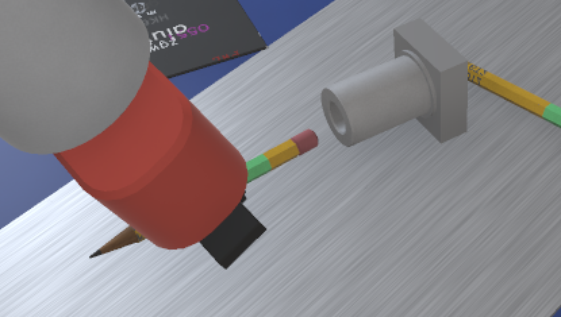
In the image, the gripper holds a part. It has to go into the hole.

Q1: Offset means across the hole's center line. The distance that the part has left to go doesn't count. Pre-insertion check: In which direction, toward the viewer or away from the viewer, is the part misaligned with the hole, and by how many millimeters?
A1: Away from the viewer, 4 mm
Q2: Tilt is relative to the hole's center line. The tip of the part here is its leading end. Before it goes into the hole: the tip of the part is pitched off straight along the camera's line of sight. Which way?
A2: Away from the lens
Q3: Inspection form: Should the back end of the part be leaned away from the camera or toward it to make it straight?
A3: The back end should be leaned 4.9° away from the camera.
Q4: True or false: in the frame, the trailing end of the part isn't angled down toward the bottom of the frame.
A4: False
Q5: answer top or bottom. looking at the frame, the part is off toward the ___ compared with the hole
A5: bottom
